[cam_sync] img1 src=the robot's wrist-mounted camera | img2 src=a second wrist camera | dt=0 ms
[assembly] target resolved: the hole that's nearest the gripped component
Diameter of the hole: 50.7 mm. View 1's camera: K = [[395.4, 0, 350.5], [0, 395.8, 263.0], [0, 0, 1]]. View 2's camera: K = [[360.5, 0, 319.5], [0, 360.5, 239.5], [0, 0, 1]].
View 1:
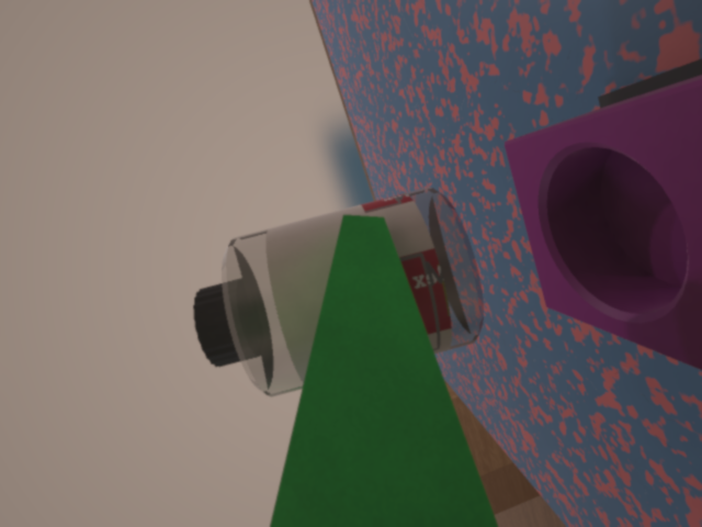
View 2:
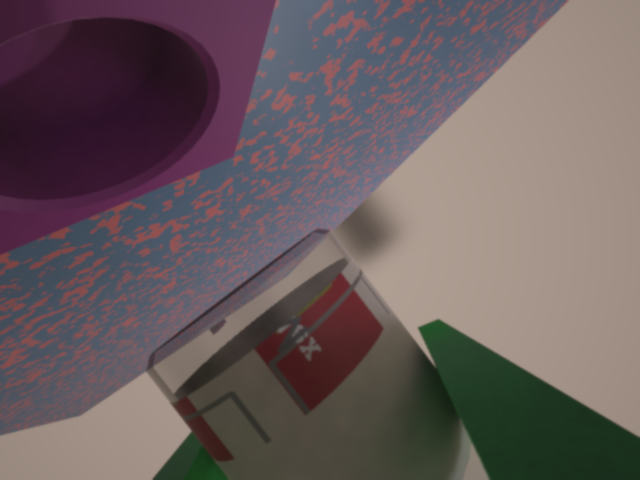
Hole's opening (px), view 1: (597, 234)
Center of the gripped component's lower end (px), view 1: (452, 264)
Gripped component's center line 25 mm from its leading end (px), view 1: (371, 285)
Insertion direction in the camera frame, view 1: [0.94, -0.34, 0.07]
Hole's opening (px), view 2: (106, 133)
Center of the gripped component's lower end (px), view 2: (239, 287)
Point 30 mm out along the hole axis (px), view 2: (185, 248)
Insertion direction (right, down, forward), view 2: [-0.59, -0.80, 0.09]
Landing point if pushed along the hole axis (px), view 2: (137, 139)
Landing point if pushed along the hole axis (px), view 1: (579, 217)

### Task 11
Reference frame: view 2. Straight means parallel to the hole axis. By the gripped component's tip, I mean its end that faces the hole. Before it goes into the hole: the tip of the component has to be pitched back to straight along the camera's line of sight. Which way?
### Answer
Away from the lens

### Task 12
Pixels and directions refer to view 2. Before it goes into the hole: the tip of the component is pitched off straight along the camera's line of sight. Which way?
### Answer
Toward the lens

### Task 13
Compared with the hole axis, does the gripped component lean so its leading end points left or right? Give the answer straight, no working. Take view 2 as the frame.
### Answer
Left

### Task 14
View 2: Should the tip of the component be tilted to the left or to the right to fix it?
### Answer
The tip should be tilted to the right.

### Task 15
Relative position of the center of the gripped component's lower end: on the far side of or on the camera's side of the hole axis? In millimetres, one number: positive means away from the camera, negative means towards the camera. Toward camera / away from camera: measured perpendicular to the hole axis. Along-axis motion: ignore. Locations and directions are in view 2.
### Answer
6.6

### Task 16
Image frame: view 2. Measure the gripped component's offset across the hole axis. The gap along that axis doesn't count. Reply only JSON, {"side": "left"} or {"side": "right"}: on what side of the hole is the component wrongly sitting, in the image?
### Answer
{"side": "right"}

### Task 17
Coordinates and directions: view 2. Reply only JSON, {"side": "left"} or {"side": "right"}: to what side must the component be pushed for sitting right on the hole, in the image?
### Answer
{"side": "left"}

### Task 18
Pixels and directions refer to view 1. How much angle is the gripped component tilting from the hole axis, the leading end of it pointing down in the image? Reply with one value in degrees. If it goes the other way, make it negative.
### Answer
6

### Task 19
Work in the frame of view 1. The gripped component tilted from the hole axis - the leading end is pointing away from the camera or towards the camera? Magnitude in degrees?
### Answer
3 deg towards

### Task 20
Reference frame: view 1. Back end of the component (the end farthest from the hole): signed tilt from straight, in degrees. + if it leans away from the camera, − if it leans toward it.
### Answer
3°
